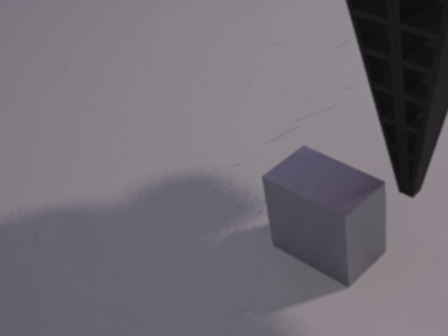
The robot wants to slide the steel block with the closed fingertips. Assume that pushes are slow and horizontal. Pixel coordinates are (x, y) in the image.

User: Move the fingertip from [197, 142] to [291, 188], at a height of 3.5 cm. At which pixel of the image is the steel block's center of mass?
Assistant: [325, 215]

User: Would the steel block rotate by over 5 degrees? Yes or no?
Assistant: Yes
